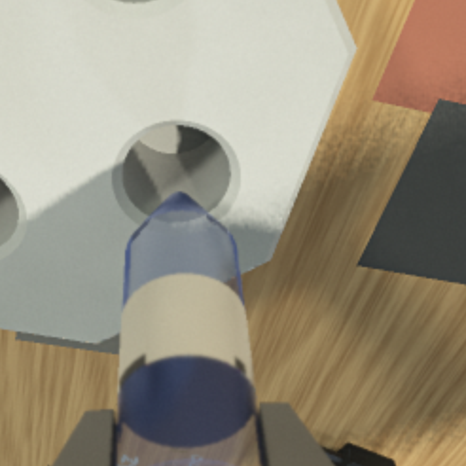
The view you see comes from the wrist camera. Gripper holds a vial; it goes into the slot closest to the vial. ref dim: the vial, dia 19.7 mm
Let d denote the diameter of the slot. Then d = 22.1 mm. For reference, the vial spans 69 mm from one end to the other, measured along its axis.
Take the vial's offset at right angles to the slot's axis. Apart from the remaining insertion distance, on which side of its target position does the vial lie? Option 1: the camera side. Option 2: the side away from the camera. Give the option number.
1
